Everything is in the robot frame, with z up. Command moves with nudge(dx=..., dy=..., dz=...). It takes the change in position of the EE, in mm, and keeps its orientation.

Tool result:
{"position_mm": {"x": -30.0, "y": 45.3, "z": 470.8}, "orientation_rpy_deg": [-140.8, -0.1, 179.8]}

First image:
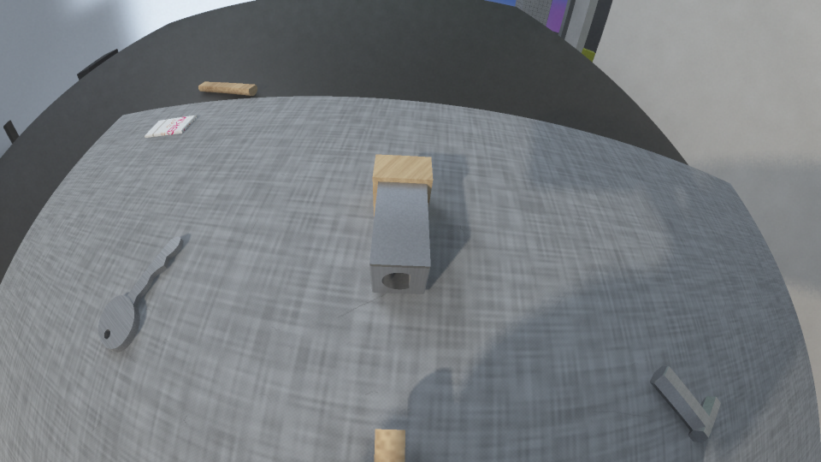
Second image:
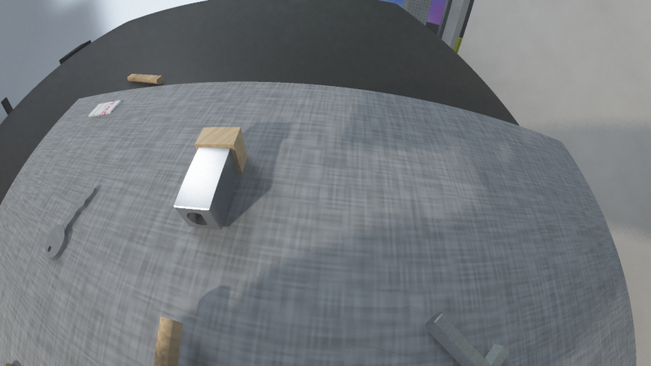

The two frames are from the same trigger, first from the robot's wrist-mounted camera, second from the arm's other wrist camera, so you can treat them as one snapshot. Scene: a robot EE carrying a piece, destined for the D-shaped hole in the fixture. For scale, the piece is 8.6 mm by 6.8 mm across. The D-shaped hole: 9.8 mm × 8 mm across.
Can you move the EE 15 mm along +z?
nudge(dx=0.0, dy=0.0, dz=15.0)
